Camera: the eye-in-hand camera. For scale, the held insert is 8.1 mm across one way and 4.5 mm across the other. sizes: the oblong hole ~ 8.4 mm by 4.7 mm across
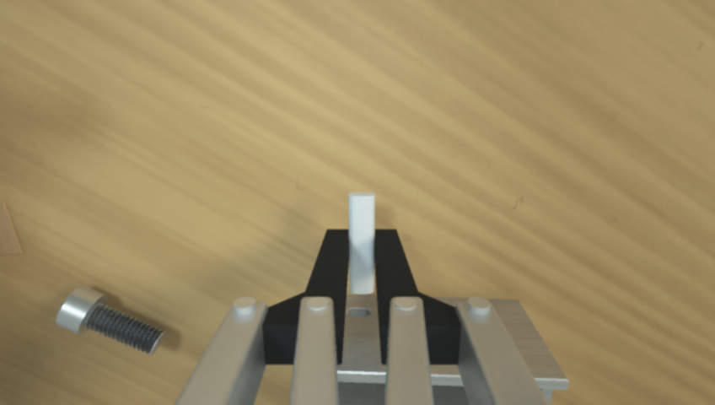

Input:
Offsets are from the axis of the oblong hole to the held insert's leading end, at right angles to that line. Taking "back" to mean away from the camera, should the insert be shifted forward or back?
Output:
back
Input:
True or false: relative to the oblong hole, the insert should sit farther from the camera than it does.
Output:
True
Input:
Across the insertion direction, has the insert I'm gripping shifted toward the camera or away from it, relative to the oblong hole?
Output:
It has shifted toward the camera.
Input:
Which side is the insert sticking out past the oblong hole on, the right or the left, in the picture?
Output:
right
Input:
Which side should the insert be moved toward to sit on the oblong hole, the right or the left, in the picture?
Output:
left
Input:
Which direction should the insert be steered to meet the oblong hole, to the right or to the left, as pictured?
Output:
It should be steered to the left.
